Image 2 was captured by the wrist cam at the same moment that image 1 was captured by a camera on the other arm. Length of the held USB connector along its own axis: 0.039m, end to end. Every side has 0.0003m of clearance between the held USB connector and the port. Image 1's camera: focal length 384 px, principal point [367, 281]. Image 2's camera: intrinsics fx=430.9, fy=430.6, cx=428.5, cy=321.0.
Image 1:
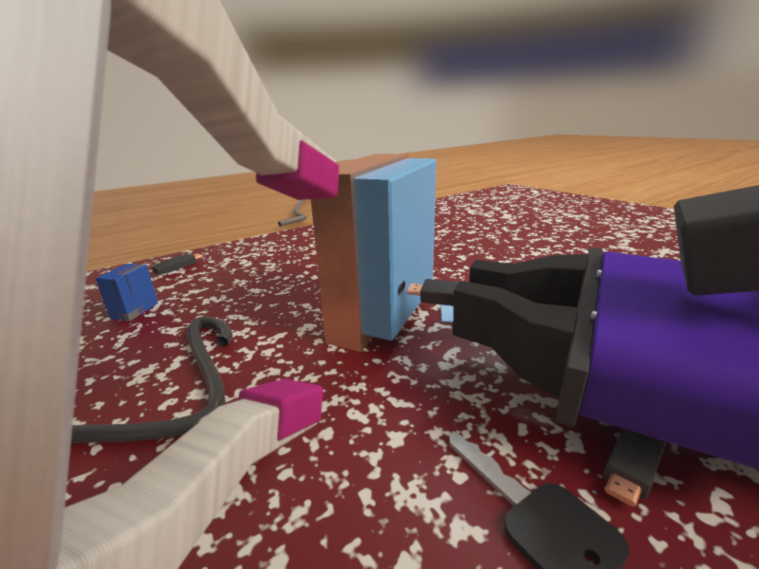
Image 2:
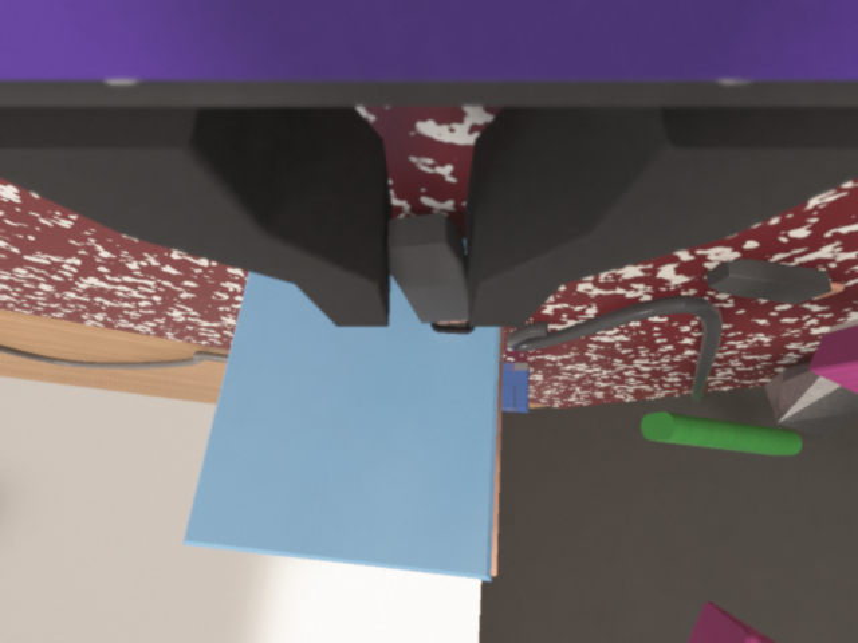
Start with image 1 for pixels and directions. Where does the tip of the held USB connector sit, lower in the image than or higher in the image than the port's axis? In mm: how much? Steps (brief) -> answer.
Leading end at [408, 288], port at [401, 287]
Gap along the axis ≈ 3.8 mm
Pushed straight in, it lands at [401, 287]
Its miss has a component of 0.3 px up in the image
Scale that way ≈ 2.03 px/mm
Offset = 0.3 / 2.03 = 0.1 mm
Answer: 0.1 mm higher

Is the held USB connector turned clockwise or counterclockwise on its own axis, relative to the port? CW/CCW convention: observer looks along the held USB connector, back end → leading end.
counterclockwise

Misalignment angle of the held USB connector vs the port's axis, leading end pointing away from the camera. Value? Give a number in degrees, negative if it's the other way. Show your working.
If it were straight, the held USB connector would be seen about 72° from end-on
It's seen about 77° from end-on
Its back end leans 77 - 72 = 5° away from the camera, so its leading end points towards the camera
Answer: -5

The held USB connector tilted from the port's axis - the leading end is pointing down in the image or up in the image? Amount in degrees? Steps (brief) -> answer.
Leading end at [408, 288]
20 mm back along its center line: [450, 293]
If it were straight, that would be at [449, 295]
The difference has a component of 2.1 px up in the image
At about 2.13 px/mm, that's 2.1 / 2.13 = 1.0 mm
Its back end leans asin(1.0 / 20) = 3° that way, so its leading end points down in the image
Answer: 3 deg down

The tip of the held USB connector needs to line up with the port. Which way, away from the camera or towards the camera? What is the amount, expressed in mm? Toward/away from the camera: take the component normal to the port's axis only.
0.1 mm towards
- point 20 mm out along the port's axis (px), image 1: [441, 294]
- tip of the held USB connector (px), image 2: [451, 318]
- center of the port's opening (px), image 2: [453, 323]
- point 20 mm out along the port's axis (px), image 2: [450, 290]
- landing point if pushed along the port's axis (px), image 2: [452, 323]
